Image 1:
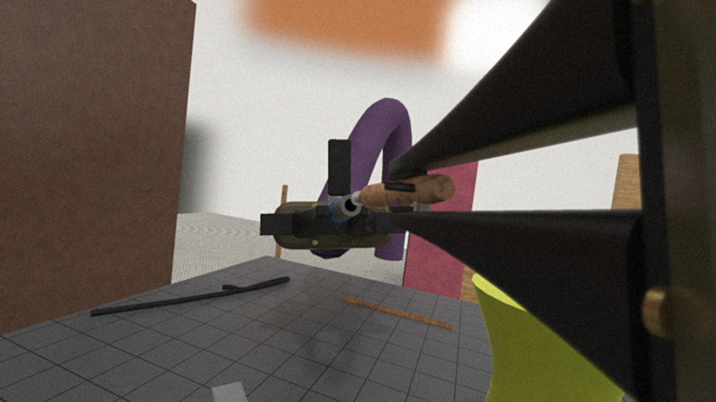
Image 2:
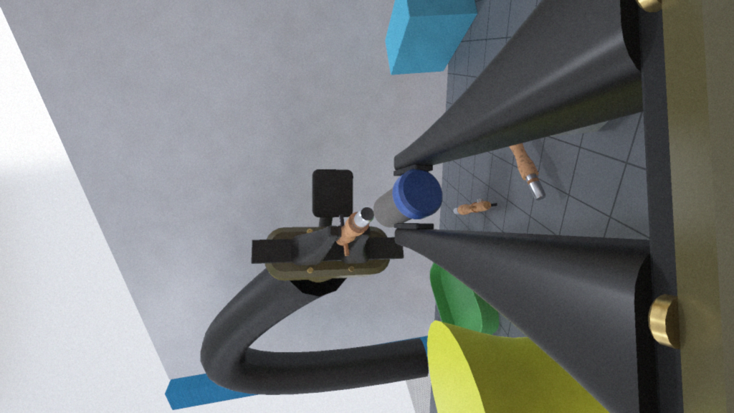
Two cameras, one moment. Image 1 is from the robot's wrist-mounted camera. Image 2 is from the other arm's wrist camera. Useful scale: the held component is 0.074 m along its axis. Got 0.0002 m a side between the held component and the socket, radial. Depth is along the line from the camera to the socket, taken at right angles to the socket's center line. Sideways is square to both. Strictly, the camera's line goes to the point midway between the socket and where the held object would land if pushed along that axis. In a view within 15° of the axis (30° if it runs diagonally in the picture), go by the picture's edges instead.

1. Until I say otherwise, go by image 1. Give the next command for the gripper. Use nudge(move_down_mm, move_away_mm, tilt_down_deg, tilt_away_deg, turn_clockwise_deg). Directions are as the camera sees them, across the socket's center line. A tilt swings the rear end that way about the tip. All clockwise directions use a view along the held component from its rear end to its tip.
nudge(1.9, 4.1, -6, 3, 0)
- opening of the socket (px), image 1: (350, 205)
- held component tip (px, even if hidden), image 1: (357, 198)
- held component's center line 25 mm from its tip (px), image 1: (377, 196)
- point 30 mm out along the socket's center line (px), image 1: (370, 196)
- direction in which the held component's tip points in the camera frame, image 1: [-0.33, 0.05, 0.94]
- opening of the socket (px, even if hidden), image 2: (388, 211)
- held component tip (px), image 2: (367, 213)
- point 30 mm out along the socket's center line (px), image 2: (362, 226)
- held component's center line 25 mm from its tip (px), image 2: (356, 224)
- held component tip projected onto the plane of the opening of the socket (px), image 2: (387, 200)
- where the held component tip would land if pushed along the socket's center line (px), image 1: (343, 205)
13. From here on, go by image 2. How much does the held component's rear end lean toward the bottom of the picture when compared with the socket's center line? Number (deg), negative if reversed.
-1
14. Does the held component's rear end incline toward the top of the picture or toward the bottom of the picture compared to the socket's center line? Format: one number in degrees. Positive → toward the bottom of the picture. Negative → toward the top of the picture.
-1
